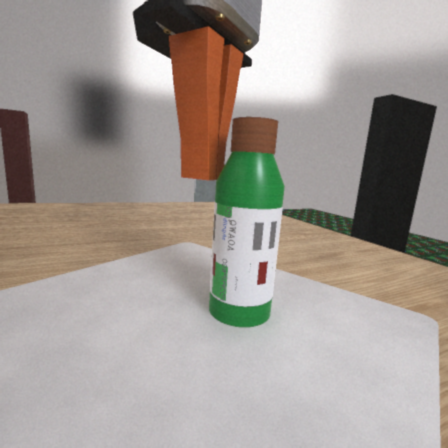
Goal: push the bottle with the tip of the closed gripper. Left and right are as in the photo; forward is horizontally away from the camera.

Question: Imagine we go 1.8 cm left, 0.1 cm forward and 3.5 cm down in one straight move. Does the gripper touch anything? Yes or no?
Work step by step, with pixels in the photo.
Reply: Path of the gripper's tip: [202, 178] to [175, 224]
Height above the table: 8.9 cm to 5.4 cm
Nothing is in the way.
Answer: No
